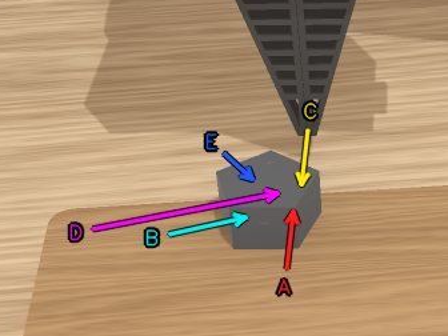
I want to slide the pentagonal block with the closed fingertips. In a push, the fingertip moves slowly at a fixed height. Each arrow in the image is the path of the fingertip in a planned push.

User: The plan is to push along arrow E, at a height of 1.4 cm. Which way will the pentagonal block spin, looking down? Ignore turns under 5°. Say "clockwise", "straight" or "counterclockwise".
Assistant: straight
